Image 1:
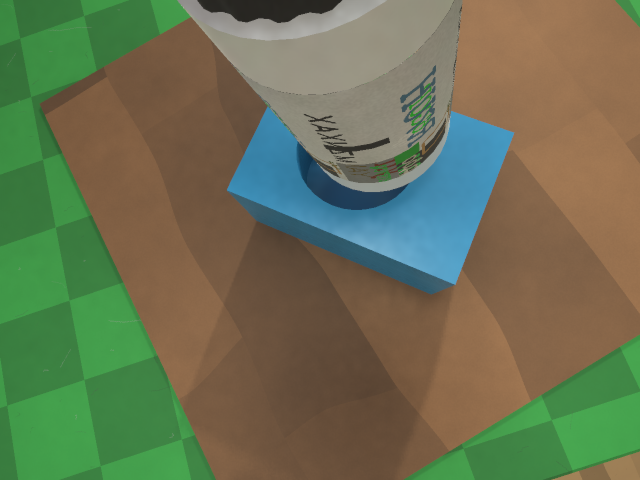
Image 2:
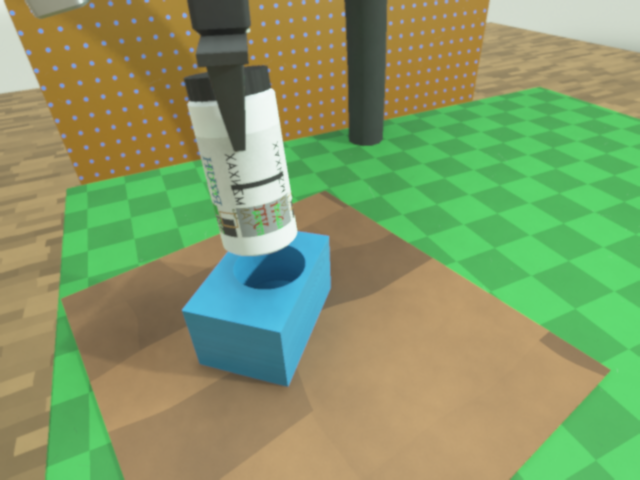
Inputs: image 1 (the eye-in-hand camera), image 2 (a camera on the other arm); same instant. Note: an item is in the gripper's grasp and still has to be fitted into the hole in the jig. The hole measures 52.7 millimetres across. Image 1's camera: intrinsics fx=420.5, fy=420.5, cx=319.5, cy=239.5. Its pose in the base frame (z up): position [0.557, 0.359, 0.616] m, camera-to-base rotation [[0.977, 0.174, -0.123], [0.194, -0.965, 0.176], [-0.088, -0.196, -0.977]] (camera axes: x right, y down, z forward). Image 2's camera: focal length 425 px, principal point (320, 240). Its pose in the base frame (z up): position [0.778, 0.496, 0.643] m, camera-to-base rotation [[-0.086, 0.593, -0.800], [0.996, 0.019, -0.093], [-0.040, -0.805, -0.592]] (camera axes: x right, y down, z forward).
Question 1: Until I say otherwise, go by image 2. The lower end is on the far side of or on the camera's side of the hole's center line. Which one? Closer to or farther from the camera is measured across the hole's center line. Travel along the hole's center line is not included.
camera's side
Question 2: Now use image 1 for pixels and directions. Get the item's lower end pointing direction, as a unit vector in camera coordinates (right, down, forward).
[0.25, 0.13, 0.96]
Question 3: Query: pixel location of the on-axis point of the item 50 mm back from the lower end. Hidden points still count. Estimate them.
(351, 46)
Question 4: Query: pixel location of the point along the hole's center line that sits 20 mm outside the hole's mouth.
(357, 129)
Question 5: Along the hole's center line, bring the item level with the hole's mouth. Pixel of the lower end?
(374, 156)
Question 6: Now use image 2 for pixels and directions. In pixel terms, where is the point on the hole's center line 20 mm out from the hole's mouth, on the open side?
(266, 243)
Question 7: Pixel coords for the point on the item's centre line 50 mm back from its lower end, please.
(245, 168)
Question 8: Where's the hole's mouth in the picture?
(269, 264)
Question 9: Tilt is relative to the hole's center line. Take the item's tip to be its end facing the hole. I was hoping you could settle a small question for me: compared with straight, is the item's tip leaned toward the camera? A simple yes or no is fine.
Yes
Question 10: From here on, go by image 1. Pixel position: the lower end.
(377, 125)
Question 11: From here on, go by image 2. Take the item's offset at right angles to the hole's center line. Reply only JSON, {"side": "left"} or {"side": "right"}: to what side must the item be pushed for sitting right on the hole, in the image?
{"side": "right"}
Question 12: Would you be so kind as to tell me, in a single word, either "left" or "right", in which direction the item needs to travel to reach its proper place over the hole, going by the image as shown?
right
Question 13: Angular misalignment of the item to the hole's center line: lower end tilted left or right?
right
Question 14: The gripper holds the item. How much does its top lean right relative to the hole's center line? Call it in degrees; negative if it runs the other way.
-2.8
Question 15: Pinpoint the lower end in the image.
(260, 239)
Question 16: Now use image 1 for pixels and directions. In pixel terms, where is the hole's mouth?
(357, 150)
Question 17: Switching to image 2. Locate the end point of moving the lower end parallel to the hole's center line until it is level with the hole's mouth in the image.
(265, 271)
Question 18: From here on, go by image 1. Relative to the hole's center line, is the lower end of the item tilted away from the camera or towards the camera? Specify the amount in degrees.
away, 4.3°
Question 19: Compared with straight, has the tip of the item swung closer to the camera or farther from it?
farther
